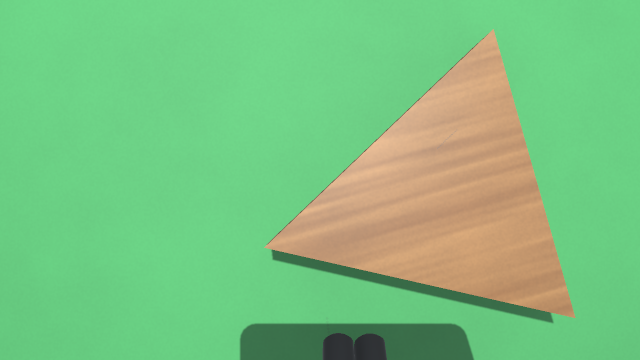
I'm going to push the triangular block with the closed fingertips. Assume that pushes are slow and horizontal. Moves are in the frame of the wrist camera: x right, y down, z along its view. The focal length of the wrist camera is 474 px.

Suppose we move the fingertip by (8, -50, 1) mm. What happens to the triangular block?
It slides, and turns clockwise by about 35° (seen from above).

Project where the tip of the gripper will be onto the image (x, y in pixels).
(382, 162)

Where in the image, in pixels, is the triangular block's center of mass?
(436, 197)
